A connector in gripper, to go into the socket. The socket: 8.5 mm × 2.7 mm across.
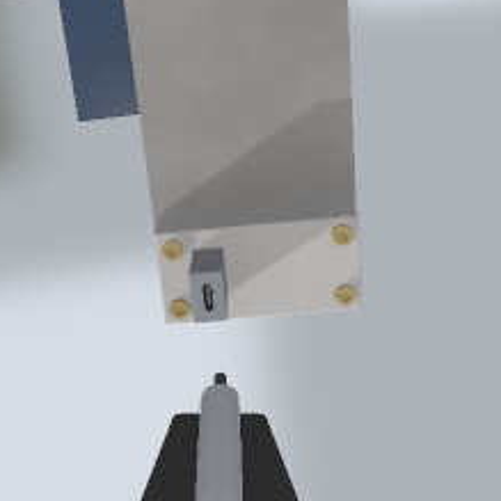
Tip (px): (220, 390)
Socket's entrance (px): (208, 297)
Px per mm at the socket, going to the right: 3.5
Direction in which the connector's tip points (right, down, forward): [0.01, -0.38, 0.93]
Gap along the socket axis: 72.5 mm
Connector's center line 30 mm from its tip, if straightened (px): (216, 482)
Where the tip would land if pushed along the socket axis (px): (224, 266)
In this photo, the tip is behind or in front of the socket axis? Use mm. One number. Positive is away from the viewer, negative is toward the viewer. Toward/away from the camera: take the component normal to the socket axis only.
-9.9
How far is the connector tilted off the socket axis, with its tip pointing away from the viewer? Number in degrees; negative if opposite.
-2
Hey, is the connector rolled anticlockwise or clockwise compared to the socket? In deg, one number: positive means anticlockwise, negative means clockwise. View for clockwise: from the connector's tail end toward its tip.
-6
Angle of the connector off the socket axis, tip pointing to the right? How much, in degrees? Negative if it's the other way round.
-1
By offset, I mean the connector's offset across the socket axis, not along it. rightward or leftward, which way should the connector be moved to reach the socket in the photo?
leftward
